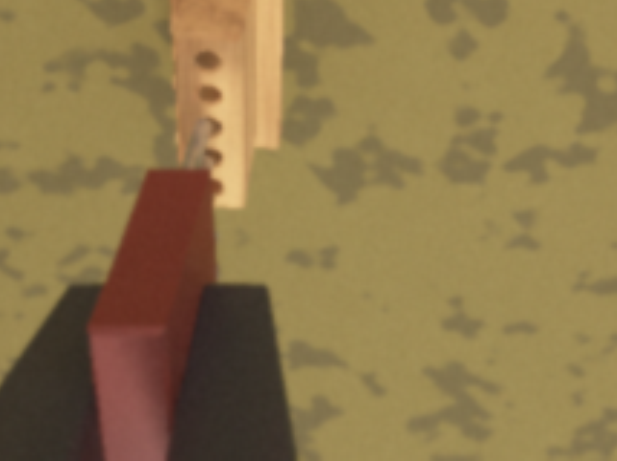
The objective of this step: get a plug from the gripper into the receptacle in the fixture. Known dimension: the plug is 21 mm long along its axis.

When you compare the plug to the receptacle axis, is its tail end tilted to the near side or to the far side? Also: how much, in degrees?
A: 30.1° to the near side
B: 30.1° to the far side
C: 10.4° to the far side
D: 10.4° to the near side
D

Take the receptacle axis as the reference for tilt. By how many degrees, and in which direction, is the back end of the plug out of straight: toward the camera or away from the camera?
10.4°, toward the camera

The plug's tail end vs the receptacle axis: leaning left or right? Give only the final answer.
left

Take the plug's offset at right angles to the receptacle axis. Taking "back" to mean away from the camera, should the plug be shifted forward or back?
forward

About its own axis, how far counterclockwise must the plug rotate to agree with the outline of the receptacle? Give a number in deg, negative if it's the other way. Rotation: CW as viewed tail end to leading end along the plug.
-3.9

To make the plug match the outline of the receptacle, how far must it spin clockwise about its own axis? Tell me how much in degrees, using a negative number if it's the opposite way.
3.9
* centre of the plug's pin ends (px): (208, 199)
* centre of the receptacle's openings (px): (209, 127)
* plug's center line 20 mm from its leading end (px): (142, 433)
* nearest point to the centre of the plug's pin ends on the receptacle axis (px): (206, 143)
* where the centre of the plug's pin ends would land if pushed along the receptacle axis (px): (211, 182)
